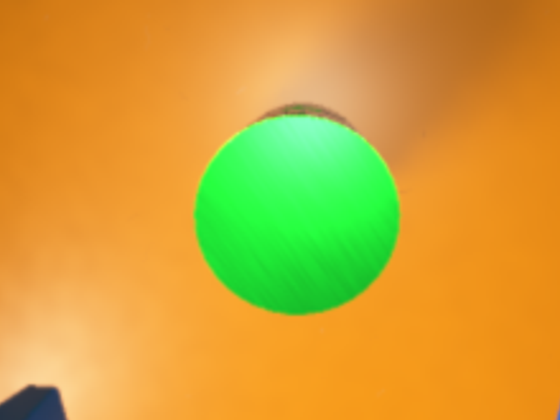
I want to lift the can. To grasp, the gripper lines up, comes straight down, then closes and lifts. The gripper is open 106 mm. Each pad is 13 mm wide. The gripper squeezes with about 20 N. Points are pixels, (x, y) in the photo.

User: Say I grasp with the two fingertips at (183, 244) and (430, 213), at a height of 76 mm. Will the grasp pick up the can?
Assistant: Yes
